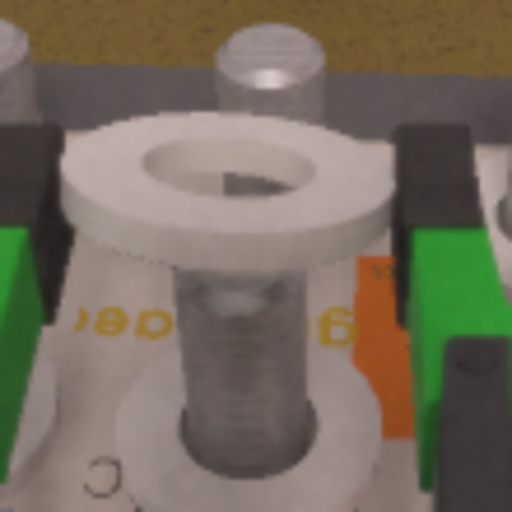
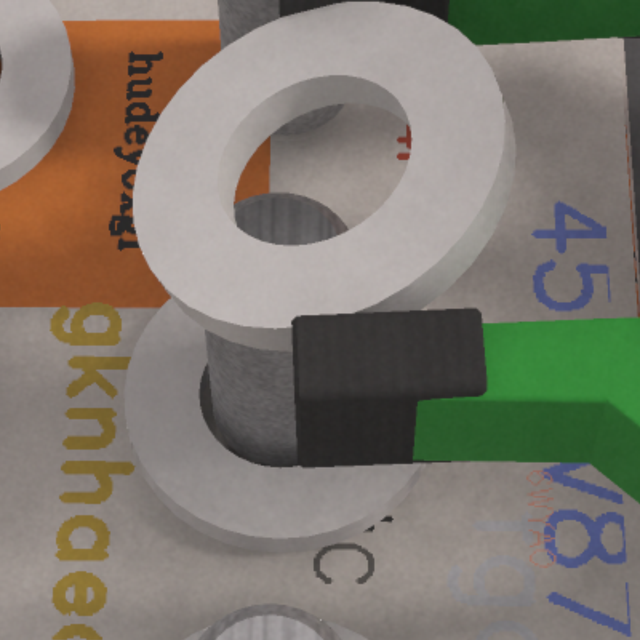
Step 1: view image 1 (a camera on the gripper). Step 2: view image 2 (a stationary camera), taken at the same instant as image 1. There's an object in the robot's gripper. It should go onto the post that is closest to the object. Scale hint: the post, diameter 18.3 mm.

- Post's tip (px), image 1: [238, 255]
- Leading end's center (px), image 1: [226, 203]
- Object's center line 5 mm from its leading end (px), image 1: [228, 165]
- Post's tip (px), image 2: [277, 251]
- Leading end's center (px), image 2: [327, 185]
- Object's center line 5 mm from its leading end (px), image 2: [312, 158]
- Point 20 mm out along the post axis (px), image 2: [274, 152]
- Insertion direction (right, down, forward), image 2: [0.04, 0.41, 0.91]
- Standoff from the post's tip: 14.2 mm
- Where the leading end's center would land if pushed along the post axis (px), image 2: [326, 253]
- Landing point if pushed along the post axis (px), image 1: [231, 285]

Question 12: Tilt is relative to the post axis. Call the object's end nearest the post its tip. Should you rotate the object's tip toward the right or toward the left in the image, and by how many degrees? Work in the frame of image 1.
Toward the right, 6°

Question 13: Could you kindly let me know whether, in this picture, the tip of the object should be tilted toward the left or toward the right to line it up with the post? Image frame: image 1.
The tip should be tilted toward the right.

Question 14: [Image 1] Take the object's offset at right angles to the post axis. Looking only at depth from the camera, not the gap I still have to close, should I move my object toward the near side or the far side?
Toward the far side.

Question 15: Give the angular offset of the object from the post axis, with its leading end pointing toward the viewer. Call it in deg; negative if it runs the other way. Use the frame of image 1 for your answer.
18

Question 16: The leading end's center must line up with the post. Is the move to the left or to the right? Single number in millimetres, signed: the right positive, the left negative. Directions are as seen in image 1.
1.1

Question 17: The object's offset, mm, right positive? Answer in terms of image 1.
-1.1 mm
